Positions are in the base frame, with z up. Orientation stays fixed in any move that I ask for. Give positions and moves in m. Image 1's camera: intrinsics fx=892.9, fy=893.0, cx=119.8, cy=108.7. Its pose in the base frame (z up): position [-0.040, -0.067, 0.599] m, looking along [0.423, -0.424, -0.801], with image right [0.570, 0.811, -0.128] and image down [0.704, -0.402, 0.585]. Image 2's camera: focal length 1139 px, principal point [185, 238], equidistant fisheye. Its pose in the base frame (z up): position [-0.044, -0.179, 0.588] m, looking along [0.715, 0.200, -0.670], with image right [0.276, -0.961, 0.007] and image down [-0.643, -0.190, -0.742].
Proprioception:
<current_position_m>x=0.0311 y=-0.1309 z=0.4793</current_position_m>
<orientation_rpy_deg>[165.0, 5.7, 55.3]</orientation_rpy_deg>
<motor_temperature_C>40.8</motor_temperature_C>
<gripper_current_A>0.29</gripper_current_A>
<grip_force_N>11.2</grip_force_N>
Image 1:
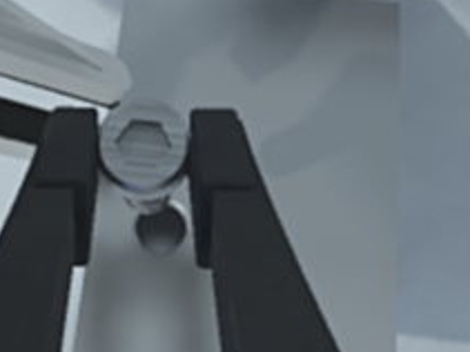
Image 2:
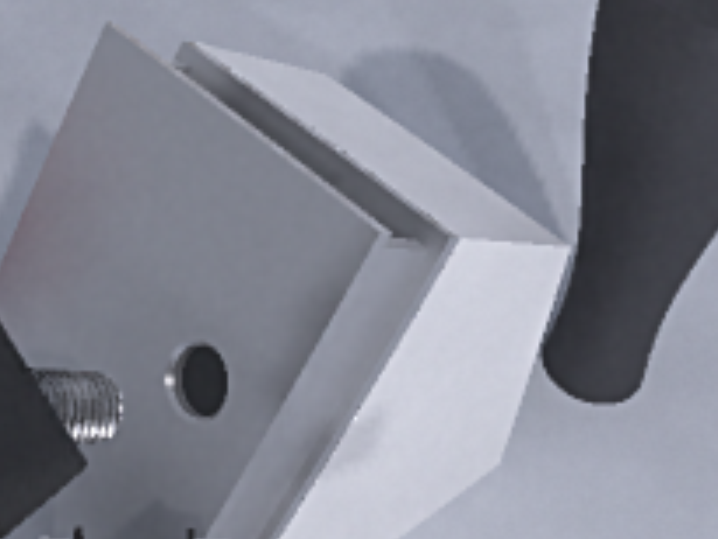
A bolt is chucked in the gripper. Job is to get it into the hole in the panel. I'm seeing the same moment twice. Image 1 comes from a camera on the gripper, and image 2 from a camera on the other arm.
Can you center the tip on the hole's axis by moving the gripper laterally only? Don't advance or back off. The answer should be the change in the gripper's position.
x=0.0021 y=0.0020 z=0.0008
